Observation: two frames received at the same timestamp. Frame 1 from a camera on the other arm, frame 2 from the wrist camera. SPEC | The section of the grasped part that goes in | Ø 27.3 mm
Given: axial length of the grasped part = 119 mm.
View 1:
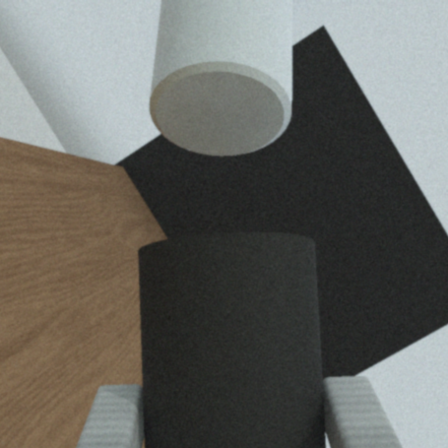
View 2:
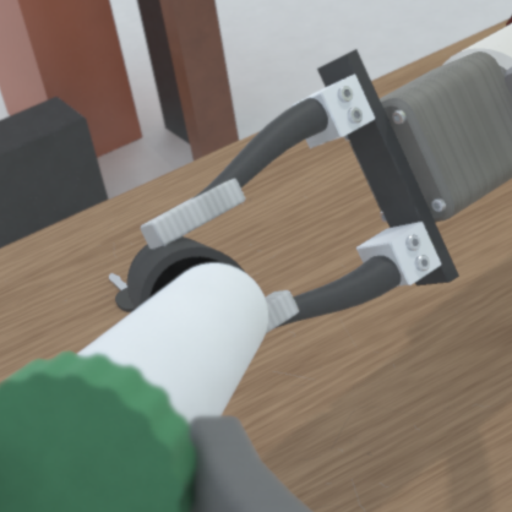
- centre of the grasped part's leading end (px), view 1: x=219, y=117
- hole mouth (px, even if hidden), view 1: x=225, y=248
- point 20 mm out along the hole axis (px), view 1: x=220, y=145
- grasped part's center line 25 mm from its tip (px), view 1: x=225, y=20
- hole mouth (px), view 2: x=197, y=304
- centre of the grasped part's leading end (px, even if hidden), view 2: x=216, y=314
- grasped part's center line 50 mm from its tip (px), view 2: x=173, y=362
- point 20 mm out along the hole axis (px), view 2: x=207, y=314
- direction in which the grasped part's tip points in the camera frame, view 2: [0.32, -0.18, 0.93]
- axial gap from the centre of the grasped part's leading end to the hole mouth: 25.1 mm
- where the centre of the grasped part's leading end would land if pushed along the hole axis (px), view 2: x=202, y=301
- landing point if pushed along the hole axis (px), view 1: x=225, y=247
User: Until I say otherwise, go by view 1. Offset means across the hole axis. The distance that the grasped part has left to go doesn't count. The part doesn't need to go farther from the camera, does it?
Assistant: Yes, it does.
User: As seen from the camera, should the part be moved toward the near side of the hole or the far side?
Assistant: far
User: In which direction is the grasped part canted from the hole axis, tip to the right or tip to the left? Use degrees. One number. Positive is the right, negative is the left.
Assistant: -5
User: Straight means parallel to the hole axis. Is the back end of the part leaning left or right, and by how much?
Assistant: Right, 5°
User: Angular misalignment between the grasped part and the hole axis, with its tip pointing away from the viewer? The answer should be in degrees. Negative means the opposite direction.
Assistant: -19
